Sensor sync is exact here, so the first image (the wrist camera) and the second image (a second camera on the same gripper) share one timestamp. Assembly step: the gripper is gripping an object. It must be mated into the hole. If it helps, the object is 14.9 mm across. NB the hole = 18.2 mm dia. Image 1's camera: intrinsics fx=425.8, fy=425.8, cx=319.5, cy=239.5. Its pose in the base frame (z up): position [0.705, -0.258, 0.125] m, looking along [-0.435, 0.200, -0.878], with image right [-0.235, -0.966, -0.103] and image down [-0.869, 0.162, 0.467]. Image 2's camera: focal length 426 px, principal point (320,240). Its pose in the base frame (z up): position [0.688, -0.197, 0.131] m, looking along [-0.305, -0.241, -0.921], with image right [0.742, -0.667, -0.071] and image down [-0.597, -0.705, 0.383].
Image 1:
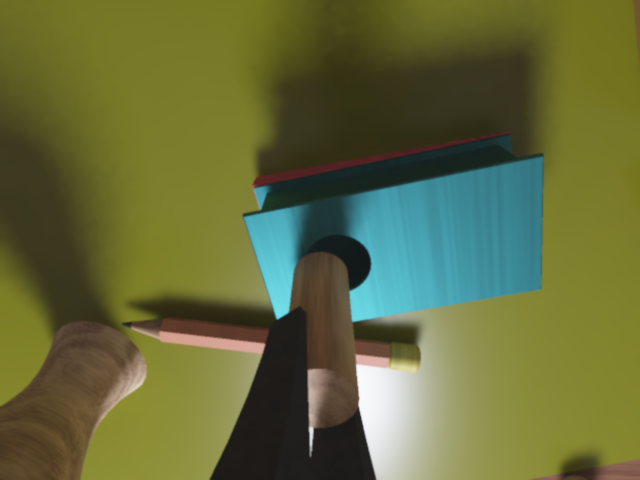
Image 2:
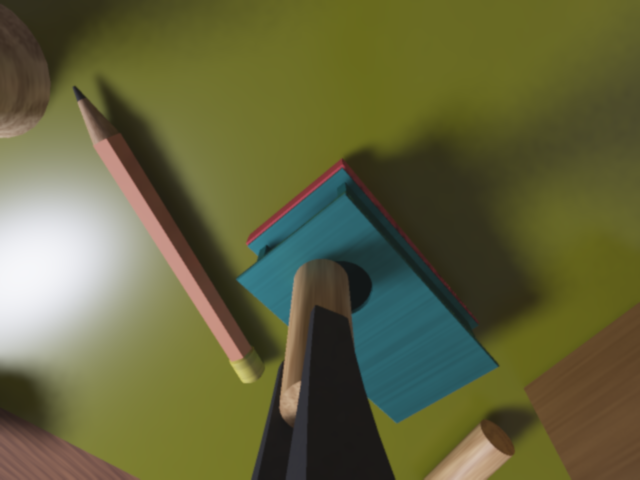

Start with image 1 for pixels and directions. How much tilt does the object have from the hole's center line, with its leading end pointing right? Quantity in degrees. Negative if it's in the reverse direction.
0.0
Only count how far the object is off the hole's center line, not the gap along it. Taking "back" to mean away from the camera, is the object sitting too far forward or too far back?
too far back
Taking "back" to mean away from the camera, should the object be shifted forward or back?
forward
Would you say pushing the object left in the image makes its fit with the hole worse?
Yes
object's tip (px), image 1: (320,276)
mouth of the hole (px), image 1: (337,265)
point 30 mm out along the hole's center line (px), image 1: (341,338)
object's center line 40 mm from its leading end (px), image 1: (319,388)
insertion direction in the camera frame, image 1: [0.01, -0.45, 0.89]
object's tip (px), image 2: (321,282)
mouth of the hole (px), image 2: (339,289)
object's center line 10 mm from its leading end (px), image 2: (320,303)
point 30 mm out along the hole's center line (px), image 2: (344,367)
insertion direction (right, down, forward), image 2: [0.01, -0.45, 0.89]
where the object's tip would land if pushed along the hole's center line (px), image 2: (321,282)
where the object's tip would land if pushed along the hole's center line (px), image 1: (320,275)
